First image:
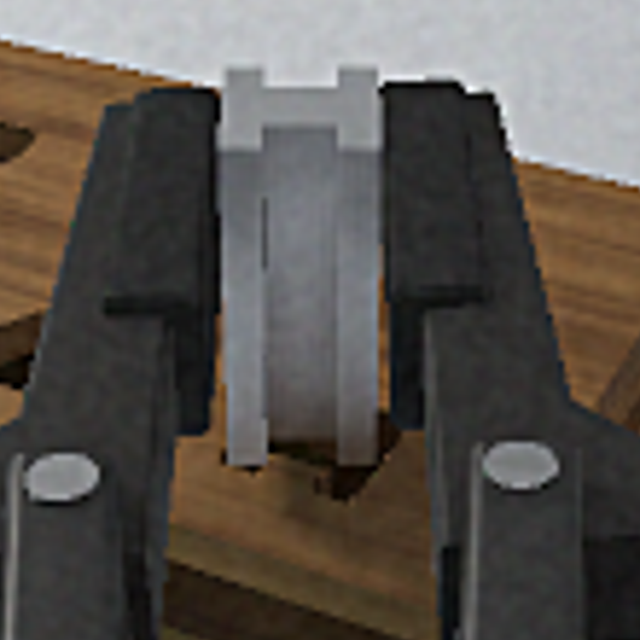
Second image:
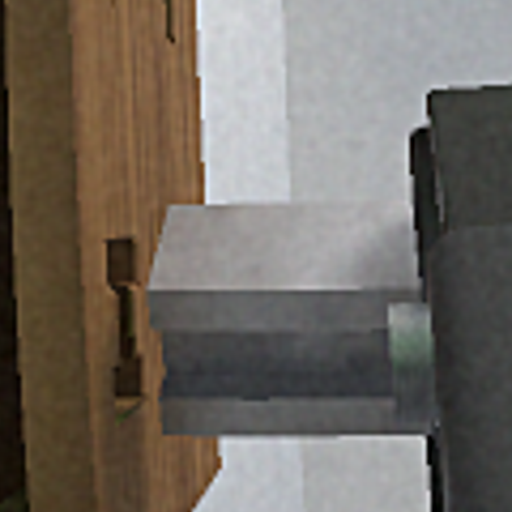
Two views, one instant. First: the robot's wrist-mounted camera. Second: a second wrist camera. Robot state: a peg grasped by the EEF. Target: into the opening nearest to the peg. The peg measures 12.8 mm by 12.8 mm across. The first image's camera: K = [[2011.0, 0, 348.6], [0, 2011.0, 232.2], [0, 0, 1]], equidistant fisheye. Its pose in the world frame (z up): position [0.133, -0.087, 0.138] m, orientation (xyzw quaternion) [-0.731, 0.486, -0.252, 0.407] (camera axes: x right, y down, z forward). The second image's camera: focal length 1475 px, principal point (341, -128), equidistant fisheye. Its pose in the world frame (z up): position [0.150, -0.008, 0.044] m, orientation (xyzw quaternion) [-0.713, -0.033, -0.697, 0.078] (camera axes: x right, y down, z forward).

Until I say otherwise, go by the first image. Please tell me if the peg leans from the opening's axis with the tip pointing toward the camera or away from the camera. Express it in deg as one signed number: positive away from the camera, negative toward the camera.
1

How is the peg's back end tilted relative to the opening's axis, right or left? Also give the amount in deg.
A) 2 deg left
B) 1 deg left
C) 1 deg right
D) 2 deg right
D

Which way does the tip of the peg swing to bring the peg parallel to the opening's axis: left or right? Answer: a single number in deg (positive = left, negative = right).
-2

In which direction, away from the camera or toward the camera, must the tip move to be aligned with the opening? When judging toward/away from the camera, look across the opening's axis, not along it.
away

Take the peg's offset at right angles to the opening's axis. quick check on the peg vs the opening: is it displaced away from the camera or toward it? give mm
toward the camera, 1.0 mm

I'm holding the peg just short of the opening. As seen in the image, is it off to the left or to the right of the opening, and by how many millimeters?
To the left, 1.3 mm

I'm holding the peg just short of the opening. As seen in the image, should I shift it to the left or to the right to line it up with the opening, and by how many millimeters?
To the right, 1.3 mm

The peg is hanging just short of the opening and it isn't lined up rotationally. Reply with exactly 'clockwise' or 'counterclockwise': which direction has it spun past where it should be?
counterclockwise

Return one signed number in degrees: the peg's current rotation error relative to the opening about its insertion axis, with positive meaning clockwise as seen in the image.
-28
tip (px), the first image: (302, 418)
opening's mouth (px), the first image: (317, 439)
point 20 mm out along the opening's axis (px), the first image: (309, 255)
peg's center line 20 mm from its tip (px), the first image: (301, 233)
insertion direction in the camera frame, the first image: [0.03, 0.84, 0.54]
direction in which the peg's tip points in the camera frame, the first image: [-0.01, 0.83, 0.56]
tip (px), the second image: (165, 317)
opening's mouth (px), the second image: (127, 325)
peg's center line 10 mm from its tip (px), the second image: (298, 317)
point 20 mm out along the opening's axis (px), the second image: (388, 313)
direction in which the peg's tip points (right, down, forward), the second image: [-1.00, 0.03, 0.03]
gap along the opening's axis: 3.3 mm
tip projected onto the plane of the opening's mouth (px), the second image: (123, 319)
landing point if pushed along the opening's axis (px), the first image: (303, 446)

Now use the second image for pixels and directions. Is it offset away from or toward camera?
Toward
